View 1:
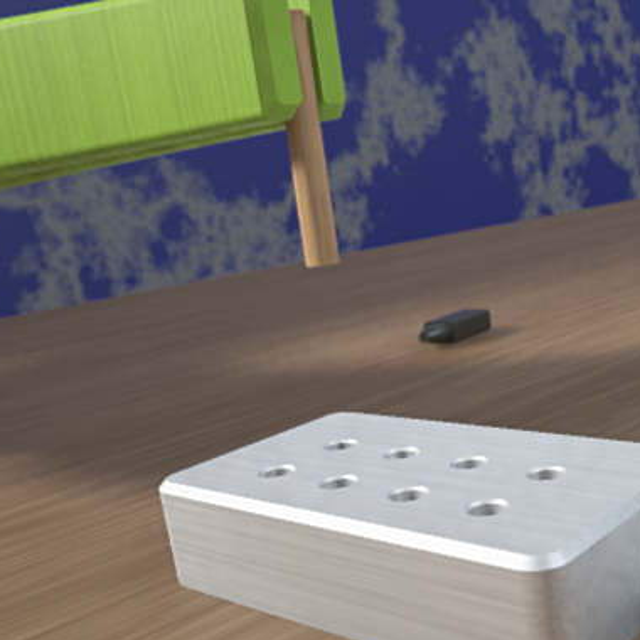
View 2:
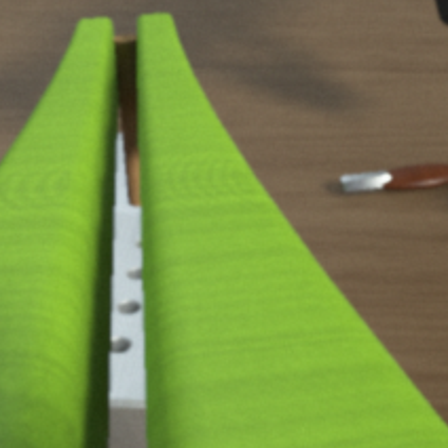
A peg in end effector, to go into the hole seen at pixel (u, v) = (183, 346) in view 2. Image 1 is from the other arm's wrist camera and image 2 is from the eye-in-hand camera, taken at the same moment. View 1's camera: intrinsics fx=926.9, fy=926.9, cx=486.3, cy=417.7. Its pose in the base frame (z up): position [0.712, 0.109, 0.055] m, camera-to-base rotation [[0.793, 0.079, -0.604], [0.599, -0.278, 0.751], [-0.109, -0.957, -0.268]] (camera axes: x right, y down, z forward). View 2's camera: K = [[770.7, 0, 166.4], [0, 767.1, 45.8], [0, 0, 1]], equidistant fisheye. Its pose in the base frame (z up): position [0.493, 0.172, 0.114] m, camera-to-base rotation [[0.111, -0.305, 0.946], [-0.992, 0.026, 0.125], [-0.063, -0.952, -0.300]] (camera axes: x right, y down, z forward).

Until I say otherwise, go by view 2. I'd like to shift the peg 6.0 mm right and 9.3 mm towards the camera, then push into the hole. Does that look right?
Yes. It's already straight, so go ahead.
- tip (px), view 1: (323,264)
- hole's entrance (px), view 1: (276,471)
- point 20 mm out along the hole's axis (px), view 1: (251,334)
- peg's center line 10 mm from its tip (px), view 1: (312,188)
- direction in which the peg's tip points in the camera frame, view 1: [0.10, 0.96, 0.28]
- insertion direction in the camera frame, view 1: [0.11, 0.96, 0.27]
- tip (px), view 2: (139,201)
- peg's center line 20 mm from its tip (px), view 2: (130,101)
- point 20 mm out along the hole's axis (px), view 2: (177,262)
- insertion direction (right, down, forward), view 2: [0.06, 0.95, 0.30]
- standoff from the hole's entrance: 28.3 mm
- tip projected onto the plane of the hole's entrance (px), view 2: (150,320)
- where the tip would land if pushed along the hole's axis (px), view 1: (353,461)
